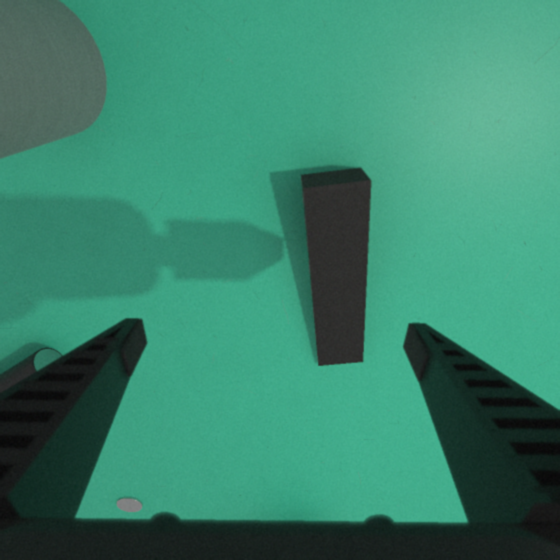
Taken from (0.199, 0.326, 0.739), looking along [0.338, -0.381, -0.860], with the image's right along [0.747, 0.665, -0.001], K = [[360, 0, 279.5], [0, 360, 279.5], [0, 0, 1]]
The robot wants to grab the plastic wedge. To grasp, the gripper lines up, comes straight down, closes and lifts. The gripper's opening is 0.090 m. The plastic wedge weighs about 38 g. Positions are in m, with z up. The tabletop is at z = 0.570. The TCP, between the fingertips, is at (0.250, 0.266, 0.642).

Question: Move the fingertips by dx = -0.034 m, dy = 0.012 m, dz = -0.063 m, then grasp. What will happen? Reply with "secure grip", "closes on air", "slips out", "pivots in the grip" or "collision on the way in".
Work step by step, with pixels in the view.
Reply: Open fingertips: (137, 187) and (336, 191)
Their height above the table: 0.009 m
Way in: a finger hits the plastic wedge at (342, 188).
Answer: collision on the way in

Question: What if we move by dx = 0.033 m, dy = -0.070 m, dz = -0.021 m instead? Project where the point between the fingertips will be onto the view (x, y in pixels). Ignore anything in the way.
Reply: (233, 421)

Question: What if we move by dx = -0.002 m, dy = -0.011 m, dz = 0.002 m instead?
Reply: (250, 351)

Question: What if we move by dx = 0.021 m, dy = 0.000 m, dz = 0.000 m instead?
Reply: (317, 362)

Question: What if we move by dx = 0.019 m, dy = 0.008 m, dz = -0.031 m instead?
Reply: (320, 298)
